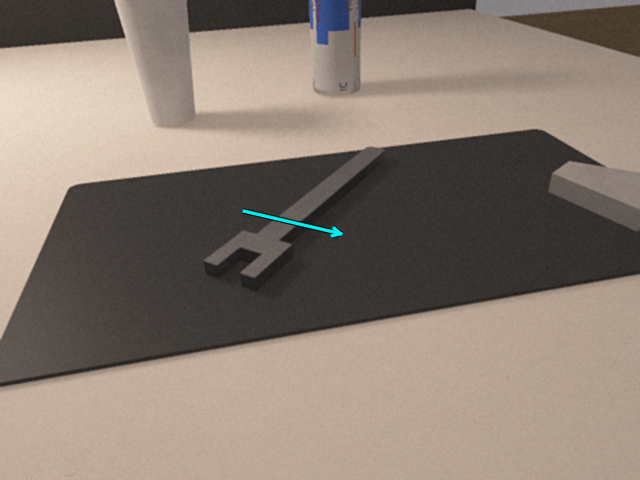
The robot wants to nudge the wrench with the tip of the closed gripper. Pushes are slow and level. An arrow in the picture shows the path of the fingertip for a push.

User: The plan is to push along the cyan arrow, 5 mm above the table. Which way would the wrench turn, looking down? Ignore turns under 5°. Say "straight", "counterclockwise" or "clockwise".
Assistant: counterclockwise

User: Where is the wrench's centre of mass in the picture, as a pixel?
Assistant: (310, 207)
